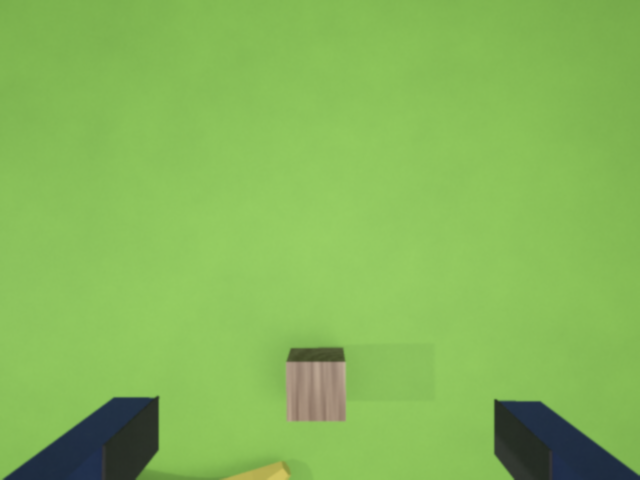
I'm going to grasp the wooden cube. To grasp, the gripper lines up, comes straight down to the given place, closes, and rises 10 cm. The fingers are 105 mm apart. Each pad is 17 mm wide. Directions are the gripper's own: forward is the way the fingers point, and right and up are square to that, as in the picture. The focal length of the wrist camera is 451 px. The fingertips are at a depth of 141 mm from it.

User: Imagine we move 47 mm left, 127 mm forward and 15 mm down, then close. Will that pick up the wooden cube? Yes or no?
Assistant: No

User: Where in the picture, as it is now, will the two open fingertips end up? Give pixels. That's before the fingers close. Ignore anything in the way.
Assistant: [159, 360] and [334, 362]
